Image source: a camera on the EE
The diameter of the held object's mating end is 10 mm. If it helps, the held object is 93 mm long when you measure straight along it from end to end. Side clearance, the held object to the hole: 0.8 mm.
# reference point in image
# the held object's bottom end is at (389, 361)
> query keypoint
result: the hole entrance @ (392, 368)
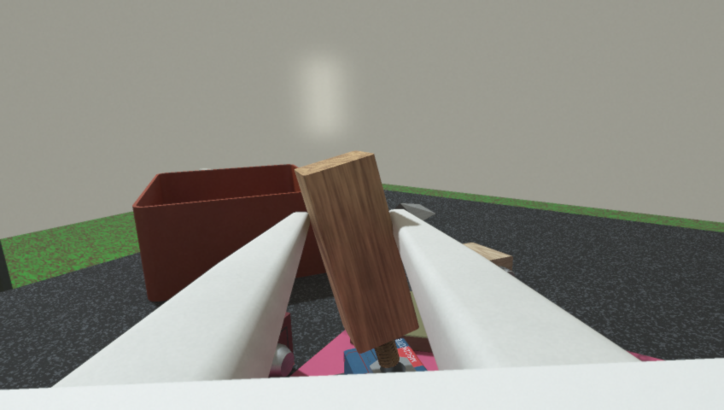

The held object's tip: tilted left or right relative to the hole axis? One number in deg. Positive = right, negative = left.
14
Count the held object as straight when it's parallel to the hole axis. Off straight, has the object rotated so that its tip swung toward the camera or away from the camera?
Away from the camera
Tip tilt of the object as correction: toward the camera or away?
As correction, the tip should be tilted 2° toward the camera.
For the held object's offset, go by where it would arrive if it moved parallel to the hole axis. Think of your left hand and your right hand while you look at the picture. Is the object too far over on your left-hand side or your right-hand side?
It's too far over on the left-hand side.
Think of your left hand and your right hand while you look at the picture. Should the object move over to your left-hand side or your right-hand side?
It should move over to the right-hand side.
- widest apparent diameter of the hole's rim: 26 px
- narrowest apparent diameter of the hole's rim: 17 px
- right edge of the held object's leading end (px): (399, 359)
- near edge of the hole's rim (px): (392, 377)
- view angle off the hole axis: 53 degrees
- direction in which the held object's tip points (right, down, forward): [0.26, 0.93, 0.25]
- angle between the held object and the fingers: 89 degrees
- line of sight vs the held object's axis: 54 degrees
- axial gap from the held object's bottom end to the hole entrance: 3.9 mm
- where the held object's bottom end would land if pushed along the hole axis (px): (389, 368)
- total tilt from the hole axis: 14 degrees
